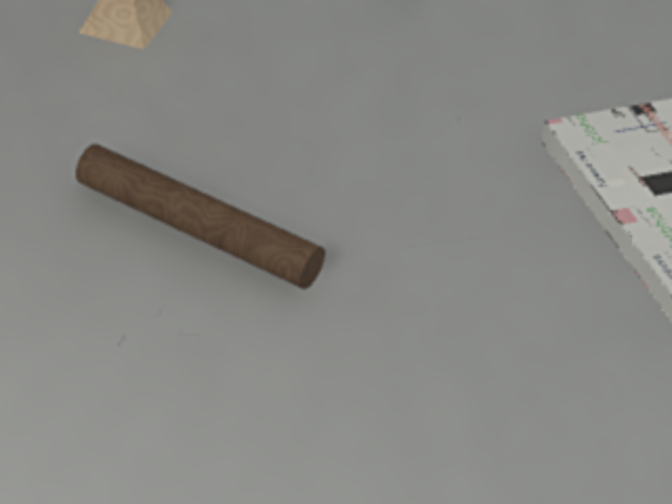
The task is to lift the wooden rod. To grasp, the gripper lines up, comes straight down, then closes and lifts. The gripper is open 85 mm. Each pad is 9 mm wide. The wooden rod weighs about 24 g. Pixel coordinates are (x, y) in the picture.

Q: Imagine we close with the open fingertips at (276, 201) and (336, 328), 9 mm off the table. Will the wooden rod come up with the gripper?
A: No
